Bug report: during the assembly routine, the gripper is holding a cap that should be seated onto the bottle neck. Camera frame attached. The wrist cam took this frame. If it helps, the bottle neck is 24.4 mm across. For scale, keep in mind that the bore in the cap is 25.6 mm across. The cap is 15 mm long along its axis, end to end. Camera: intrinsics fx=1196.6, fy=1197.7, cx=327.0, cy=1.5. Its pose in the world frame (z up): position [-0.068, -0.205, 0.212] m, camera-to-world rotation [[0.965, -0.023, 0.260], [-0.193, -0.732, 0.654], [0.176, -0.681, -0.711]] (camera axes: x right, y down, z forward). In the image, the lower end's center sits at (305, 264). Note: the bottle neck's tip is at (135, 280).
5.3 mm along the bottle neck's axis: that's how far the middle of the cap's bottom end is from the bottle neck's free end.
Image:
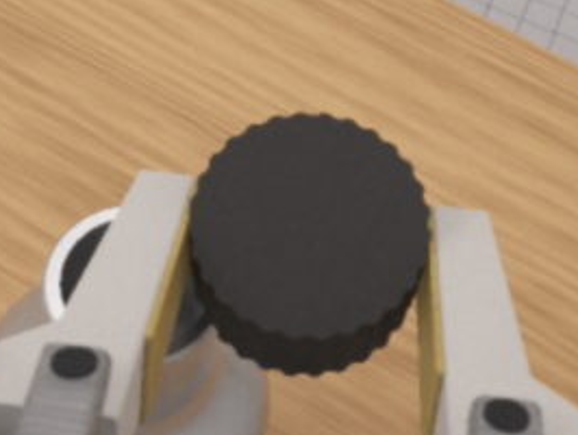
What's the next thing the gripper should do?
Swing the cap's tail end 5° right and 10° away from the camera, pivoting on its lower end. Move the cap 21.5 mm left and 4.3 mm towards the camera. Then guide it straight on.

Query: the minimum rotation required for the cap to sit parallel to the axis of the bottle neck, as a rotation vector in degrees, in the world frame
[-8, 8, 0]

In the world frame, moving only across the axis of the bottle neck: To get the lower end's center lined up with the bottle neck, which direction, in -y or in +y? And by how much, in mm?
2.7 mm +y

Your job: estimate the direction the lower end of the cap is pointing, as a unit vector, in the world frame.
[0.14, 0.14, -0.98]

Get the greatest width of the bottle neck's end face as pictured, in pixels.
178

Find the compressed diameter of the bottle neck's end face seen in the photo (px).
156

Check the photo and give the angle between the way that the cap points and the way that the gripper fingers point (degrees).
54

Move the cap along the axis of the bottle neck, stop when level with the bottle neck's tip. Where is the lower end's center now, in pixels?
(298, 284)

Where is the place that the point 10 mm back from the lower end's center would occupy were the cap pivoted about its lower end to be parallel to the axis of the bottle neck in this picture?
(317, 222)
